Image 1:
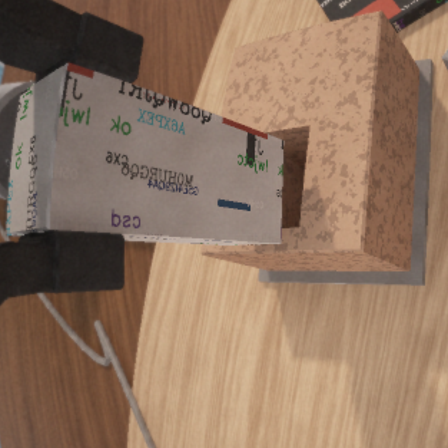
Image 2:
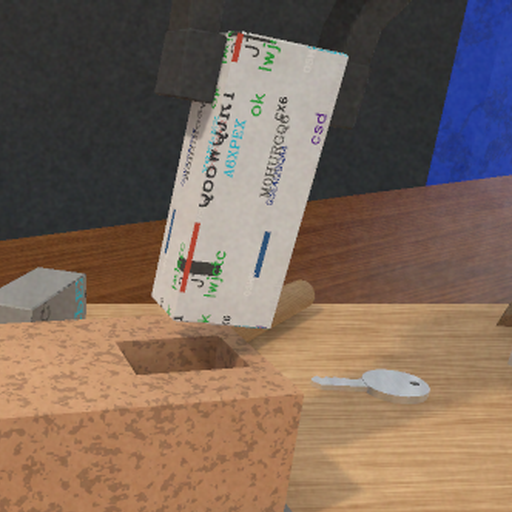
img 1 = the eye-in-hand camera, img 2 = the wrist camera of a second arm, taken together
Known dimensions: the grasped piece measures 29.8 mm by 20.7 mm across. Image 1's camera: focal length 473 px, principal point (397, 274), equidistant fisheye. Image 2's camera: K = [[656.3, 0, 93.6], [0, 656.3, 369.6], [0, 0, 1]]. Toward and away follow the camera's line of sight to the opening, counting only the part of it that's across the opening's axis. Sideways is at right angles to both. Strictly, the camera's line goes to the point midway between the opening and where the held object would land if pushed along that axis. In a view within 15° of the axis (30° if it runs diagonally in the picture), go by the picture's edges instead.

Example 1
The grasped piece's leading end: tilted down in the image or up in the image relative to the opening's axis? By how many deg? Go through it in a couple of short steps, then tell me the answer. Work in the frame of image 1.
Leading end at (254, 194)
50 mm back along its center line: (118, 167)
If it were straight, that would be at (123, 135)
The difference has a component of 30.8 px down in the image
At about 4.63 px/mm, that's 30.8 / 4.63 = 6.7 mm
Its tail end leans asin(6.7 / 50) = 8° that way, so its leading end points up in the image
So: up, 8 degrees
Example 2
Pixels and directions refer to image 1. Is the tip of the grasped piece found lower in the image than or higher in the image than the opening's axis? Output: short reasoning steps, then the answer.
Leading end at (254, 194), opening at (272, 178)
Gap along the axis ≈ 11.3 mm
Pushed straight in, it lands at (276, 203)
Its miss has a component of 21.7 px down in the image
Scale that way ≈ 3.14 px/mm
Offset = 21.7 / 3.14 = 6.9 mm
So: lower
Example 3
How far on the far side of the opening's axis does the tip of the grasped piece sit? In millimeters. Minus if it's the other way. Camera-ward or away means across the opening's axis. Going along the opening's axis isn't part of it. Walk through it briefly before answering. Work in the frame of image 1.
Image 1: leading end at (254, 194), opening at (272, 178)
Image 2: leading end at (208, 313), opening at (180, 353)
Let g be the gap along the axis, d the offset away from image 1's camera, and s the offset downward in image 1
s ≈ 6.9 mm
In image 1 it looks 2.5 mm out along the axis: 0.65 g + 0.76 d - 0.03 s = 2.5
In image 2 it looks 12.6 mm out along the axis: 0.92 g - 0.39 d - 0.03 s = 12.6
Solving: g = 11.3 mm, d = -6.1 mm
So: -6.1
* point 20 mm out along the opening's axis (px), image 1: (234, 157)
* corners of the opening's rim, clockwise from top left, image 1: (250, 135), (310, 125), (299, 227), (237, 230)
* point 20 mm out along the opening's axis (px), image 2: (185, 288)
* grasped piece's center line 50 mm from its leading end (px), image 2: (252, 135)
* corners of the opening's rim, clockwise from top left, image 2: (115, 341), (218, 335), (250, 366), (136, 375)
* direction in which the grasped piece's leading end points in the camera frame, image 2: [-0.16, 0.91, 0.39]
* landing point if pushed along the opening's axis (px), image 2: (205, 348)
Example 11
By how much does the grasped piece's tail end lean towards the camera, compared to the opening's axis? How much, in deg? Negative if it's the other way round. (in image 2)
-3
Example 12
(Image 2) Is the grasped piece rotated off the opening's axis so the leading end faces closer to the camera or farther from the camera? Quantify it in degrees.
closer, 3 degrees
